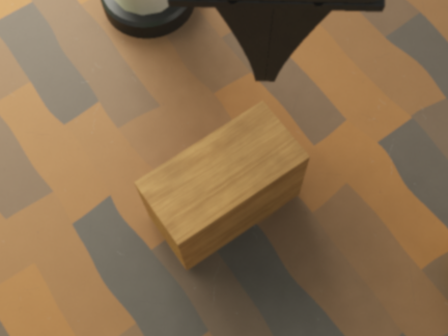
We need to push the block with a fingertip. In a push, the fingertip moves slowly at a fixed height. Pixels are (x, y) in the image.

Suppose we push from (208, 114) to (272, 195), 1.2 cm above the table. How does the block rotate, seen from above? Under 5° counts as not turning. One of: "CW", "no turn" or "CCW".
CW
